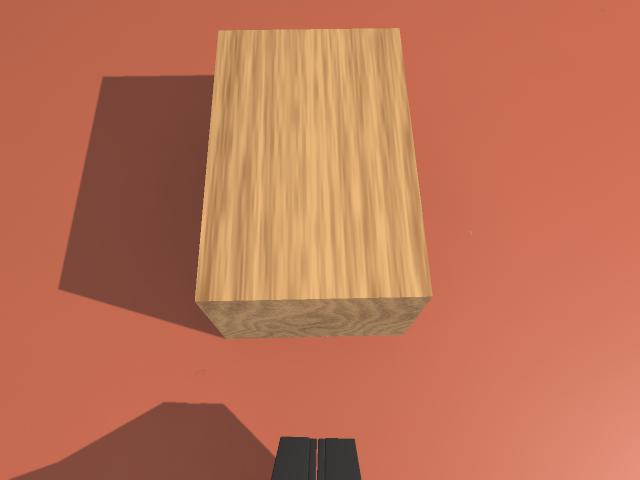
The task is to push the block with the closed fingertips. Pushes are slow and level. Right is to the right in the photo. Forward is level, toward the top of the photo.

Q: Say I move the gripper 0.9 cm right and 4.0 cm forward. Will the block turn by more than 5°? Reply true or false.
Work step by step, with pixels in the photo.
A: The push goes from [316, 474] to [359, 270].
In the photo, it goes mostly up.
The center of mass is at [312, 184].
The push's line passes right of the center of mass.
Pushing up, right of the center of mass, turns it counterclockwise.
Answer: true

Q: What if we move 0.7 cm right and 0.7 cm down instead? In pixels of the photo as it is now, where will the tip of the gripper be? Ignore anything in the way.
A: [354, 472]
